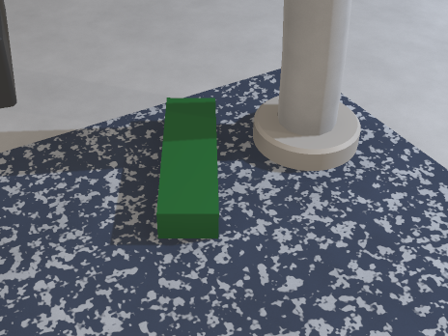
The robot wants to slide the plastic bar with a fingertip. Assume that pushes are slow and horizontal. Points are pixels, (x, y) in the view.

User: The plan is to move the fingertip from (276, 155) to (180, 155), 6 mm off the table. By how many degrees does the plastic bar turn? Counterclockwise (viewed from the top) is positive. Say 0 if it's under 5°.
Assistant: 26
